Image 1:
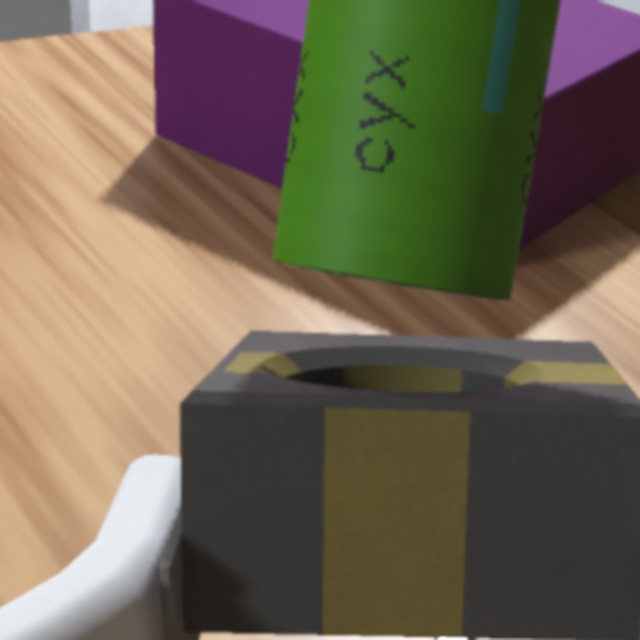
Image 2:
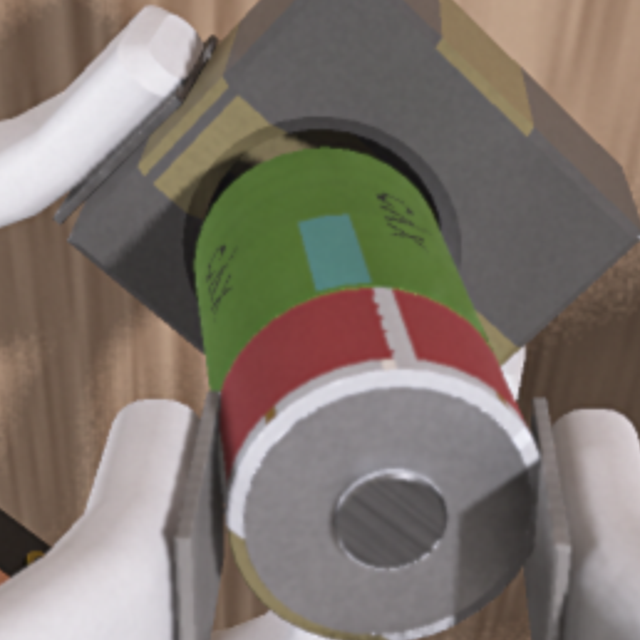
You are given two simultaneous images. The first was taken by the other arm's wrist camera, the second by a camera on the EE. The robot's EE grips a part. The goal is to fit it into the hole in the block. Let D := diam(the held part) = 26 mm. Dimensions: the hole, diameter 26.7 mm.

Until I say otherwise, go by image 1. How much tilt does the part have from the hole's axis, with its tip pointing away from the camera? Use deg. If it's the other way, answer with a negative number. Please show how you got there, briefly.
If it were straight, the part would be seen about 84° from end-on
It's seen about 89° from end-on
Its back end leans 89 - 84 = 5° farther from the camera, so its tip points closer to the camera
Answer: -5

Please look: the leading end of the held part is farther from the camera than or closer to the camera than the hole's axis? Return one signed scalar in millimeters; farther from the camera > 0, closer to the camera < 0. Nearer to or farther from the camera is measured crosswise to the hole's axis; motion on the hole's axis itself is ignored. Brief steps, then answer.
Image 1: tip at x=392, y=282, hole at x=403, y=366
Image 2: tip at x=319, y=264, hole at x=322, y=251
Let g be the gap along the axis, d the offset away from image 1's camera, and s the offset to the right in image 1
s ≈ -1.4 mm
In image 1 it looks 9.1 mm out along the axis: 0.99 g + 0.16 d = 9.1
In image 2 it looks 1.4 mm out along the axis: 0.38 g - 0.75 d + 0.55 s = 1.4
Solving: g = 8.9 mm, d = 1.6 mm
Answer: 1.6

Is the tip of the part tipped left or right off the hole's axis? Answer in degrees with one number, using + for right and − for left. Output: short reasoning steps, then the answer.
Tip at x=392, y=282
20 mm back along its center line: x=421, y=94
If it were straight, that would be at x=396, y=90
The difference has a component of 25.1 px right
At about 9.51 px/mm, that's 25.1 / 9.51 = 2.6 mm
Its back end leans asin(2.6 / 20) = 7° that way, so its tip points left
Answer: -7
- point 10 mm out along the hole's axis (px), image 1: x=405, y=274
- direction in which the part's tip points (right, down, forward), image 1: [-0.16, 0.97, 0.15]
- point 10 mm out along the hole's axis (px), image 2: x=318, y=286
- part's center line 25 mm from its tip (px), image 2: x=349, y=373
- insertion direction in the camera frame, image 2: [-0.02, -0.46, 0.89]
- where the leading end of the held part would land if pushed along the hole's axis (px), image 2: x=322, y=233
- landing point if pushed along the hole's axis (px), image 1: x=390, y=364
